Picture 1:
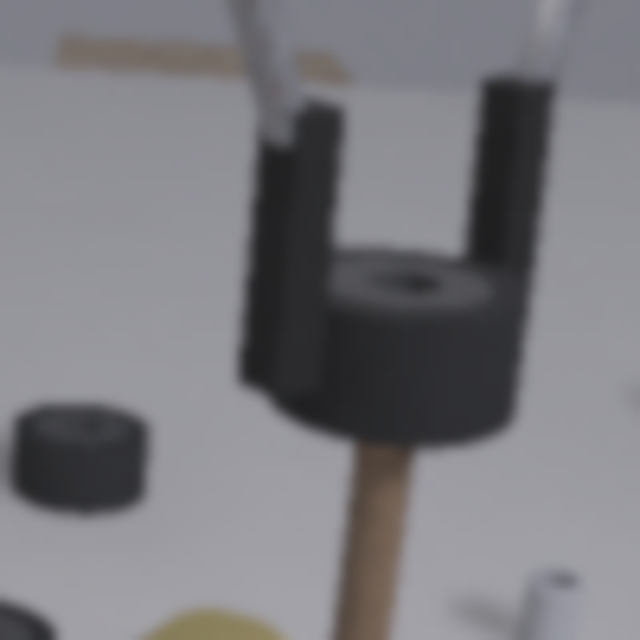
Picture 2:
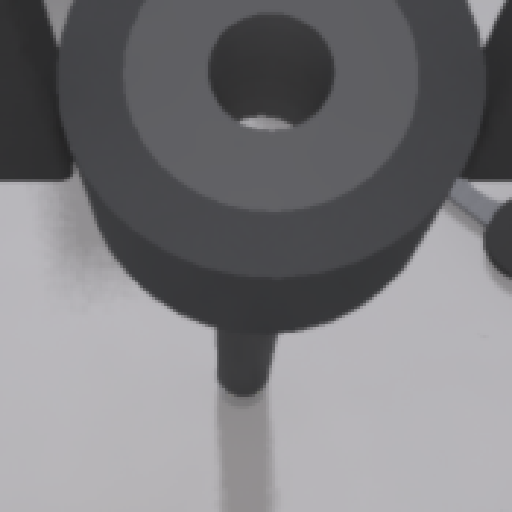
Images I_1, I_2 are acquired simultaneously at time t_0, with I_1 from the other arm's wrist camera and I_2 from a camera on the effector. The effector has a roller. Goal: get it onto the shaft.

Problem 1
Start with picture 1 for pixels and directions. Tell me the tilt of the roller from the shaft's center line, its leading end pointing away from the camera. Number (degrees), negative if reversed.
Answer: 0
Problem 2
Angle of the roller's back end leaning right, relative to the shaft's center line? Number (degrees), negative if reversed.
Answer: 0
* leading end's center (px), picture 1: [389, 405]
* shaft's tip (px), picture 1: [385, 444]
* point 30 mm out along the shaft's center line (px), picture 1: [406, 258]
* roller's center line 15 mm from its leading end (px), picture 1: [400, 313]
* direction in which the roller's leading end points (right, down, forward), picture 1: [-0.06, 0.98, 0.17]
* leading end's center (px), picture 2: [262, 165]
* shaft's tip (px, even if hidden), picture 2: [260, 188]
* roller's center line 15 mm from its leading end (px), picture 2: [268, 97]
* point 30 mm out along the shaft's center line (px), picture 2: [273, 48]
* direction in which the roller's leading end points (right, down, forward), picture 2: [0.00, 0.18, 0.98]
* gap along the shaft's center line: 6.4 mm
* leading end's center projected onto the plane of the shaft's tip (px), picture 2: [260, 188]
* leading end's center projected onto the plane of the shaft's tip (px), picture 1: [385, 444]
